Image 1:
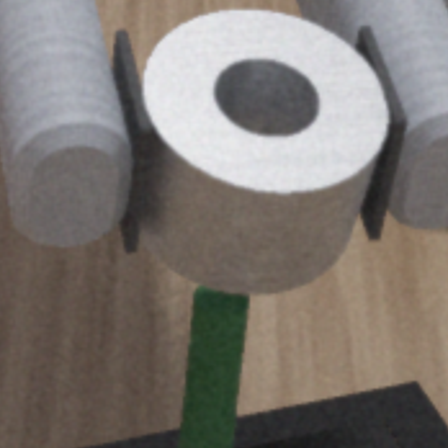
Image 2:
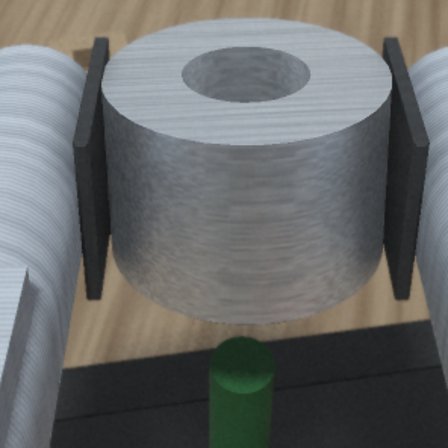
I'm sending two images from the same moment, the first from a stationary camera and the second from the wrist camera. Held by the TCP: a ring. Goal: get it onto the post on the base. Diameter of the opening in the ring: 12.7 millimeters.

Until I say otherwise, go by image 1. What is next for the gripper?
Swing the ring's upper end 5 degrees to the left and 14 degrees further from the camera, pivoting on its lower end. Move the ring 3.5 mm further from the camera. Then slide it straight on.
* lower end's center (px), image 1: (239, 204)
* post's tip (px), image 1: (221, 297)
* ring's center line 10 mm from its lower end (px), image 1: (253, 149)
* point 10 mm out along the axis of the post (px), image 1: (228, 234)
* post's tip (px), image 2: (242, 364)
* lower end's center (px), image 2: (246, 237)
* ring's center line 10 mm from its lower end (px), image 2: (246, 154)
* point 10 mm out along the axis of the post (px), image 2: (244, 308)
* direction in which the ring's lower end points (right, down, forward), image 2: [0.02, 0.93, 0.37]
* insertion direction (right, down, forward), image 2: [-0.01, 0.80, 0.59]
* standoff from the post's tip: 17.3 mm
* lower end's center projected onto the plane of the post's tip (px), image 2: (242, 336)
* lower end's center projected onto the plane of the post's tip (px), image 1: (227, 314)
